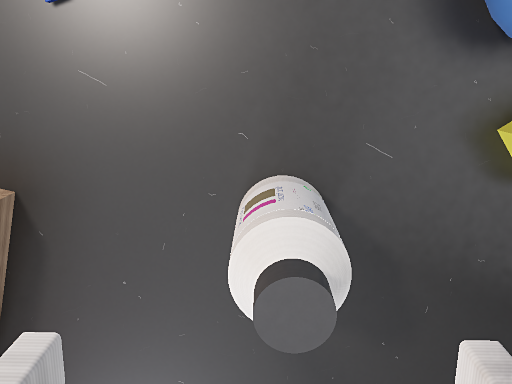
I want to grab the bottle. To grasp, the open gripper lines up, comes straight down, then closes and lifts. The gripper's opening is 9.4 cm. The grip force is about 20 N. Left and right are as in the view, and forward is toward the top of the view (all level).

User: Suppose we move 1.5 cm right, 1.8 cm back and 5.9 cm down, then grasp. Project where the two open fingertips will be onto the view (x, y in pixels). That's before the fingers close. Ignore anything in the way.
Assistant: (171, 312) and (429, 316)

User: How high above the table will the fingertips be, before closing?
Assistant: 9.5 cm

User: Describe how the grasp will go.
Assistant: It's held firmly, and lifts cleanly.
